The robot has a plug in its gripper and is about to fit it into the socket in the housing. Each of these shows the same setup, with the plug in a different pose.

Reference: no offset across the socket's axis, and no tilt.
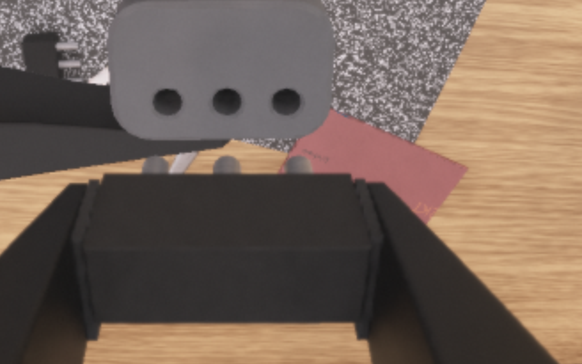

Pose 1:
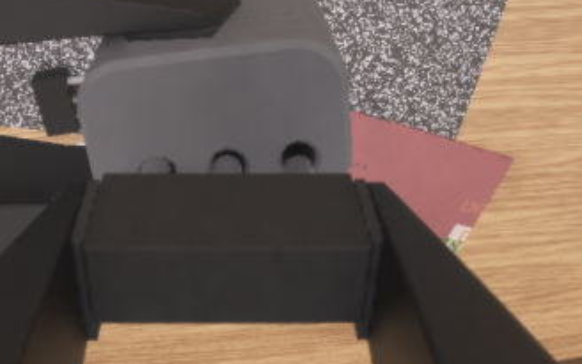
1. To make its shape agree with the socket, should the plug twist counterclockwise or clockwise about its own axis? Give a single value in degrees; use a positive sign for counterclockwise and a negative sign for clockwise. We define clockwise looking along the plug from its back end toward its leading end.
7
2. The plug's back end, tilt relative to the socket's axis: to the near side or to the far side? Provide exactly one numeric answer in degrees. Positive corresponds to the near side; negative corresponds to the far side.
0
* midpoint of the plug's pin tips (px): [227, 167]
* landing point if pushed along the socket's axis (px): [227, 167]
